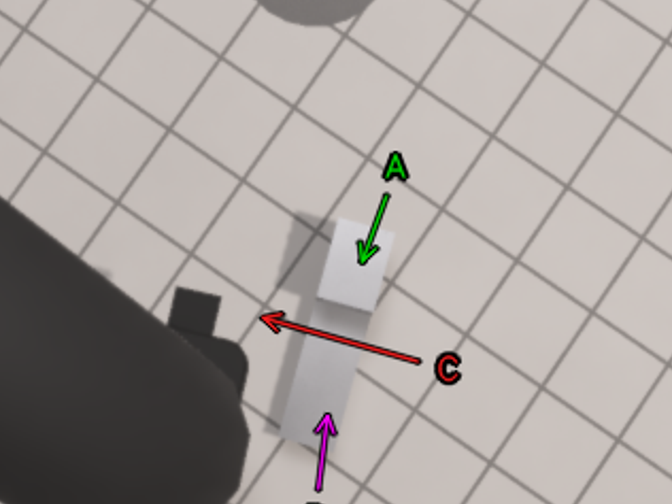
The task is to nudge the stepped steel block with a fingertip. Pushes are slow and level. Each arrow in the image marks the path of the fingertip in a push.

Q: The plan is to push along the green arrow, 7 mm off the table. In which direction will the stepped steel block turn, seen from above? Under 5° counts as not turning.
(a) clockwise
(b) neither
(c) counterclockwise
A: b
